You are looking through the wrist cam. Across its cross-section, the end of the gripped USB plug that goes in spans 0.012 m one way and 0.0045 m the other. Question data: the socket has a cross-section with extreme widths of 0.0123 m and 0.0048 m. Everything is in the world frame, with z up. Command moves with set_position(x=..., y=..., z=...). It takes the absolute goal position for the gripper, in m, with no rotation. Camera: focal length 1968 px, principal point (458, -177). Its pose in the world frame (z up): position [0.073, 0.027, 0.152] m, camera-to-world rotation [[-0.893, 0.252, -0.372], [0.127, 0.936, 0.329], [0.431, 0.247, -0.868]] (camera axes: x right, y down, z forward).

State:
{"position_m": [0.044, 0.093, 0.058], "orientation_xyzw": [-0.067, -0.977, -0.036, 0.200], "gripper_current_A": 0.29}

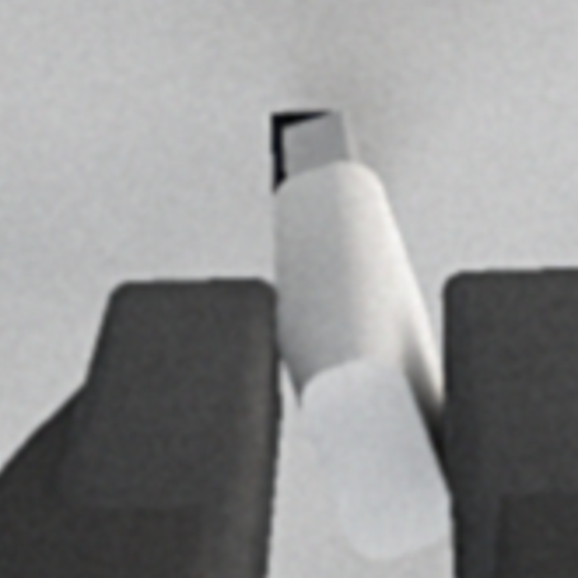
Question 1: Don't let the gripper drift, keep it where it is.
set_position(x=0.044, y=0.093, z=0.058)
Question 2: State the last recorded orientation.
[-0.067, -0.977, -0.036, 0.200]
